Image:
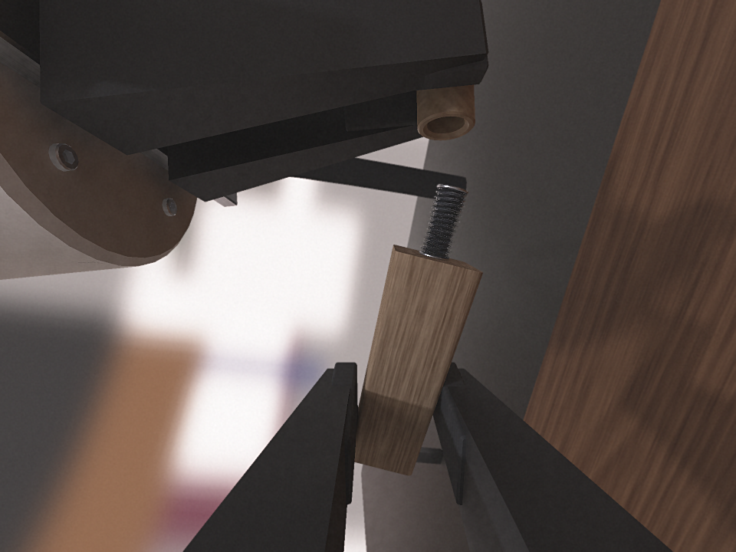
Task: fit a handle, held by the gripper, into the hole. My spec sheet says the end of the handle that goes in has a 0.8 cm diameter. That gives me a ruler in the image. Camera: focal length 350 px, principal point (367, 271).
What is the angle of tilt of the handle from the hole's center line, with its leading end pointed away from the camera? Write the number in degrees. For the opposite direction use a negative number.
-11
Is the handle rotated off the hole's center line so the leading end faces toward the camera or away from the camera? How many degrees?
Toward, 11°
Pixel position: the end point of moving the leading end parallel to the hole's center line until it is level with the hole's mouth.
(451, 136)
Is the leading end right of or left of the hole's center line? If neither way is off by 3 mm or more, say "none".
none
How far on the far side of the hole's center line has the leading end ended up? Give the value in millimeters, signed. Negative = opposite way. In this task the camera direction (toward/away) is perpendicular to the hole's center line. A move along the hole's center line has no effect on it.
+4
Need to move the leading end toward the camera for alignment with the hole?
Yes
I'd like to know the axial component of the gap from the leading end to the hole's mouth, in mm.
13 mm
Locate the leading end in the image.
(452, 188)
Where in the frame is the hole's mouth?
(445, 128)
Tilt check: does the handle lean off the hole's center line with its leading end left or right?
Right
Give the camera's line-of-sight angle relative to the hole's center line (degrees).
63°
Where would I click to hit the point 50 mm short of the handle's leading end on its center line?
(400, 375)
